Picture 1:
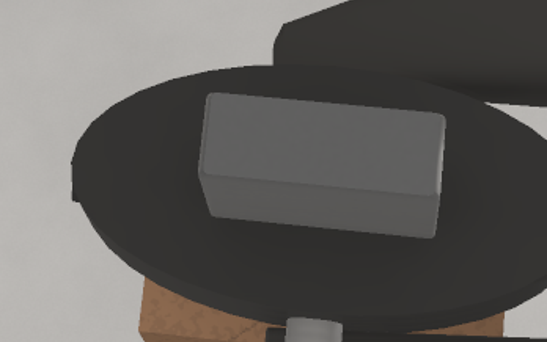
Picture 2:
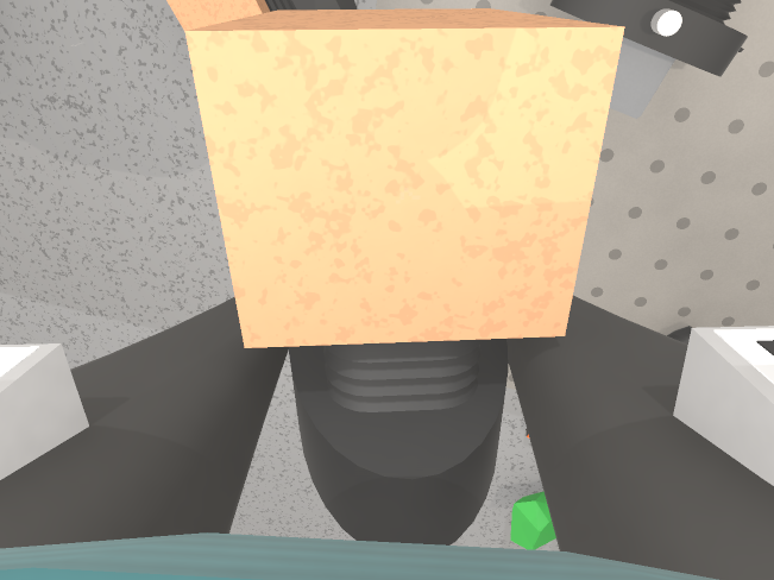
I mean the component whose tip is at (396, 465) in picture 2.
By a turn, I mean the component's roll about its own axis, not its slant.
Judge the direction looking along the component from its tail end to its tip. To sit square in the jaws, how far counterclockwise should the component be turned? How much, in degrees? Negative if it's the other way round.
-4
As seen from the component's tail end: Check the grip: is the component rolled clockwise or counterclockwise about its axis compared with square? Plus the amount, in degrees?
Counterclockwise, 4°
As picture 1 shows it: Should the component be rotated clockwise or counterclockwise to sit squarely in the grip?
Counterclockwise
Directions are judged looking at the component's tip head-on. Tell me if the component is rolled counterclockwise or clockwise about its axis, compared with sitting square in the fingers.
Clockwise
